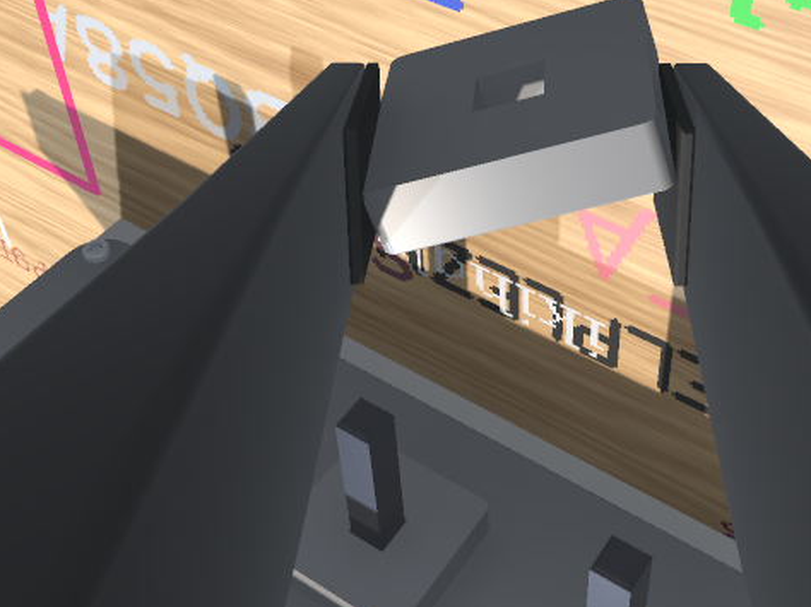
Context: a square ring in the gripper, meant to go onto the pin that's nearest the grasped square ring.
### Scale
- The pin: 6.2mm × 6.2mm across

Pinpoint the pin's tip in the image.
[621, 560]
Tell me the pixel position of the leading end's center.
[530, 147]
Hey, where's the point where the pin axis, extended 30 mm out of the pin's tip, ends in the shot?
[635, 425]
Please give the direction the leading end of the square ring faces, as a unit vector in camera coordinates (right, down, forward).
[0.31, 0.83, 0.46]
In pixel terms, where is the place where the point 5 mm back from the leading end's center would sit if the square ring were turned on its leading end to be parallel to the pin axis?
[531, 107]
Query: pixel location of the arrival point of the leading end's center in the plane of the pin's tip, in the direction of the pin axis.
[526, 555]
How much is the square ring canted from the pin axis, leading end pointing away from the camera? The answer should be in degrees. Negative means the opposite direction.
-10
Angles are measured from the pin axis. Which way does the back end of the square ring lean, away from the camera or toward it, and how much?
Away from the camera, 10 degrees.
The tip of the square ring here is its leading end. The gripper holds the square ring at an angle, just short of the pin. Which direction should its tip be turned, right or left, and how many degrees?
Left, 18 degrees
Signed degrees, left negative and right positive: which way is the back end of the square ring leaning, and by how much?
-18°
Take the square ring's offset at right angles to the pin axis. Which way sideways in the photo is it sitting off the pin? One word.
left
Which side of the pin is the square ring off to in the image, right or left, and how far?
Left, 13 mm
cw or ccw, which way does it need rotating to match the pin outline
cw
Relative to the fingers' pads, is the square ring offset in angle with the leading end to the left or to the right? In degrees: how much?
17° right
